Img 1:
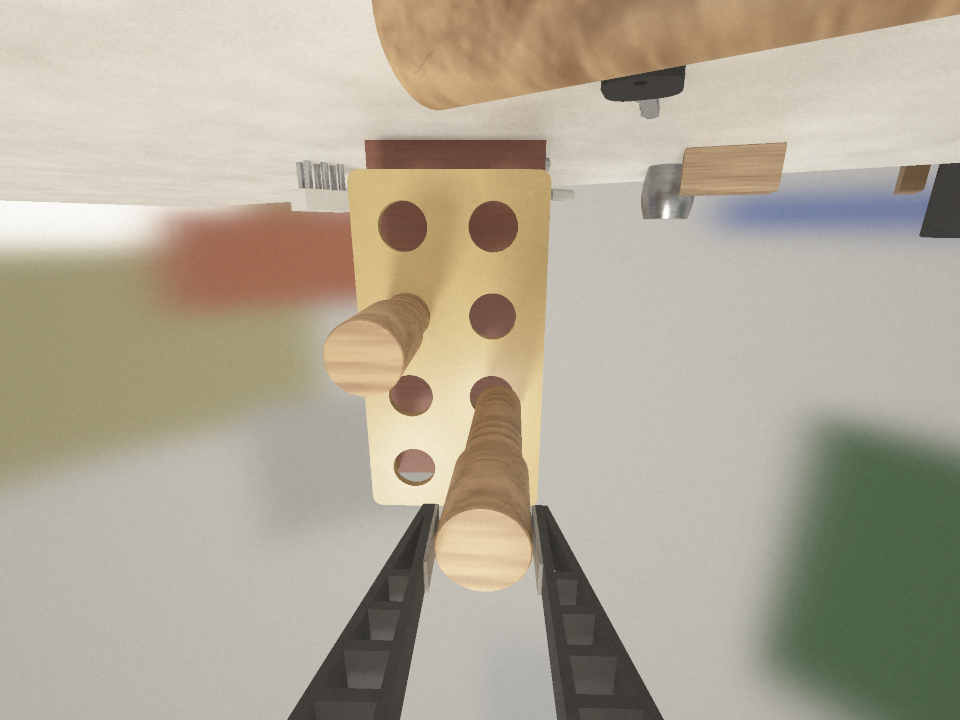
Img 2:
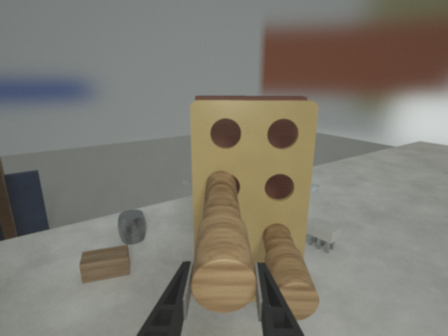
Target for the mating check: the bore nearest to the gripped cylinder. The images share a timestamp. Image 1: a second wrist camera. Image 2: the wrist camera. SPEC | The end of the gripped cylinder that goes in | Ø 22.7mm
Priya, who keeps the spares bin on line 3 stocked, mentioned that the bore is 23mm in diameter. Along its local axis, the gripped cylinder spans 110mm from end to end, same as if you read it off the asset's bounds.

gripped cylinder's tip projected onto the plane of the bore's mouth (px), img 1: (498, 403)
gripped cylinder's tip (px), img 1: (498, 406)
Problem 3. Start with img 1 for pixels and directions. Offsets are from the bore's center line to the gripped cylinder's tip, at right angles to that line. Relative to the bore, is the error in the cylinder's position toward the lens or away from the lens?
Away from the lens
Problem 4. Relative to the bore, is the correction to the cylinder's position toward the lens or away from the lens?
Toward the lens
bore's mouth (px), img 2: (225, 187)
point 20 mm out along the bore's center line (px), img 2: (224, 197)
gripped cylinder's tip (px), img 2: (220, 184)
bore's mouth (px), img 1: (491, 396)
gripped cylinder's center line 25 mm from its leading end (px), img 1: (496, 426)
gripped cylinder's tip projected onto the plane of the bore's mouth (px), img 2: (220, 182)
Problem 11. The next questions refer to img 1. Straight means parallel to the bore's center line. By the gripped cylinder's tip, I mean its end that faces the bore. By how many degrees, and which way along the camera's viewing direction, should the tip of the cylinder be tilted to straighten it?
2° toward the camera
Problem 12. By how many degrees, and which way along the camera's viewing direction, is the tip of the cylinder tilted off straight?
2° away from the camera
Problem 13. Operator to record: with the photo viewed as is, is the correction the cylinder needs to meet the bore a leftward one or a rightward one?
Leftward
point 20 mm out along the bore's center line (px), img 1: (491, 412)
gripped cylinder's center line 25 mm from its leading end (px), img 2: (221, 198)
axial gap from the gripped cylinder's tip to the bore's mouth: 3.9 mm
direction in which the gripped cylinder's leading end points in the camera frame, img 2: [-0.02, -0.33, 0.94]
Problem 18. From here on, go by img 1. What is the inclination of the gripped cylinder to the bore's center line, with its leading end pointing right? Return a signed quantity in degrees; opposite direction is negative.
3
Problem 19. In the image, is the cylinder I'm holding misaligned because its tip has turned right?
Yes
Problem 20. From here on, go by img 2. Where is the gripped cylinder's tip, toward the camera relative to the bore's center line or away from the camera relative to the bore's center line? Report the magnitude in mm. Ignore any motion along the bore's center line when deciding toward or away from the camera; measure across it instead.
toward, 3.4 mm
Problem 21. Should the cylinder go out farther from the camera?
Yes
